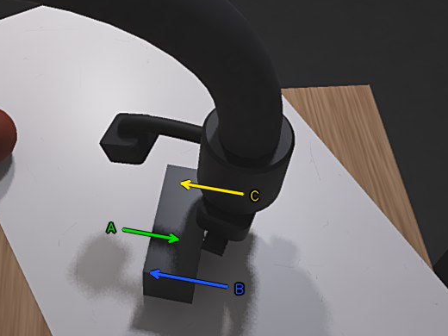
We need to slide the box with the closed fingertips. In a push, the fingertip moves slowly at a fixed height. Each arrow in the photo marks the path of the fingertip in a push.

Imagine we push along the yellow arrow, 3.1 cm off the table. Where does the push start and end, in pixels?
From [242, 193] to [182, 183]

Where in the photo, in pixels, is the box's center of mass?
[179, 232]

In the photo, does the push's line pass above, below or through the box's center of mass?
Above it

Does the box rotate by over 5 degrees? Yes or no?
Yes
